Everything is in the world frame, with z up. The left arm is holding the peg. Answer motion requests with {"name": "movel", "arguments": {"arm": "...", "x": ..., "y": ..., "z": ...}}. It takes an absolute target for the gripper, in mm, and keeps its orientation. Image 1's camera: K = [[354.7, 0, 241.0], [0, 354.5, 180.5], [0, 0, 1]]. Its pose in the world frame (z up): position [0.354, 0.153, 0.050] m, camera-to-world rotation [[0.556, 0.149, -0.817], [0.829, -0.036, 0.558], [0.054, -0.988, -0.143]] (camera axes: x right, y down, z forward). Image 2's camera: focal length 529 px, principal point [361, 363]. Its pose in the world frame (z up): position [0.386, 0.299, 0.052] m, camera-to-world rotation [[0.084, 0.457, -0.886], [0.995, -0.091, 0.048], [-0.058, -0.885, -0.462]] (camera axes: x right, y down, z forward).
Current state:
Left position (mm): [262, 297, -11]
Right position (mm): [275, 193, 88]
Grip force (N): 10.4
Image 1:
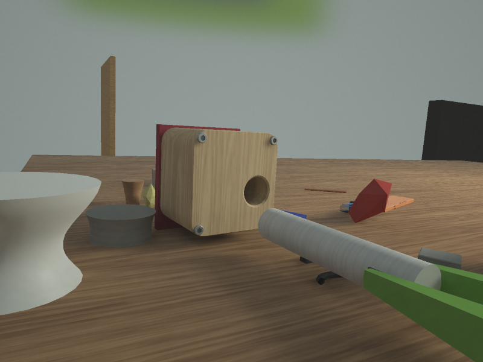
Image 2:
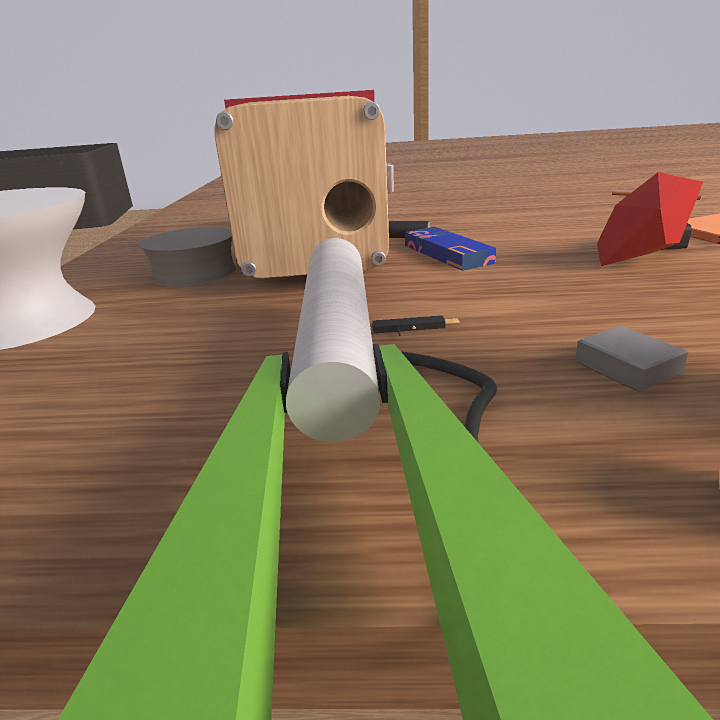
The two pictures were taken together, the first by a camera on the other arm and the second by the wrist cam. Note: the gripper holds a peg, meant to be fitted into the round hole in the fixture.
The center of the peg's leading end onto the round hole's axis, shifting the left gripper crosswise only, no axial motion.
{"name": "movel", "arguments": {"arm": "left", "x": 262, "y": 305, "z": 6}}

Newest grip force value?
10.4 N
